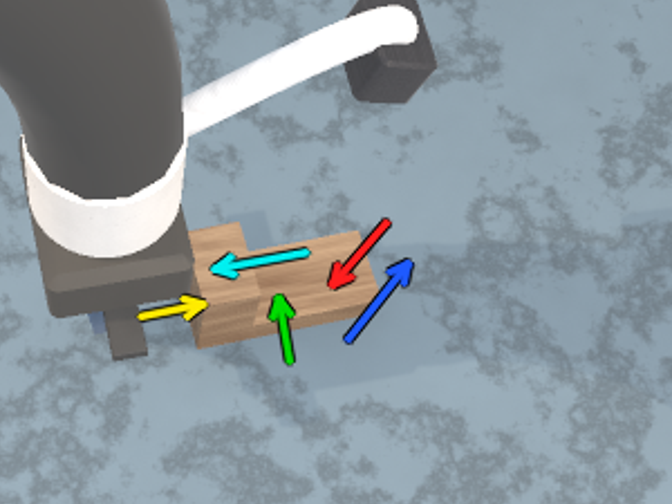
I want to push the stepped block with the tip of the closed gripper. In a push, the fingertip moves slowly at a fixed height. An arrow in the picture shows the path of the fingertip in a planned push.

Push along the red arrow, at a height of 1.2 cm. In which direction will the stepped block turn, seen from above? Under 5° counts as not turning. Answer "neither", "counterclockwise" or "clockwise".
clockwise
